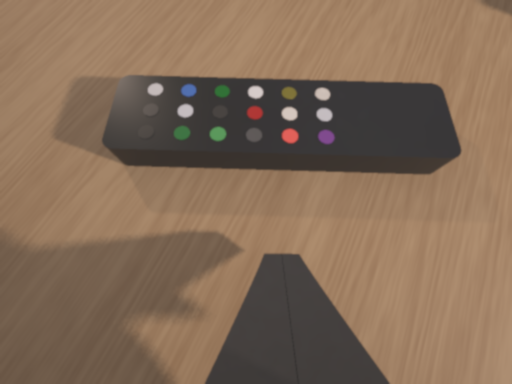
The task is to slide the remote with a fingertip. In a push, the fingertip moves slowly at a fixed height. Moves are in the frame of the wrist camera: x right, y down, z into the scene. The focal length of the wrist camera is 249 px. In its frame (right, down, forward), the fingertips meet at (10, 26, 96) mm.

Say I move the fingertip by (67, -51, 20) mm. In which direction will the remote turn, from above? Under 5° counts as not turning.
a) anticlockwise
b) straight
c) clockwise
a
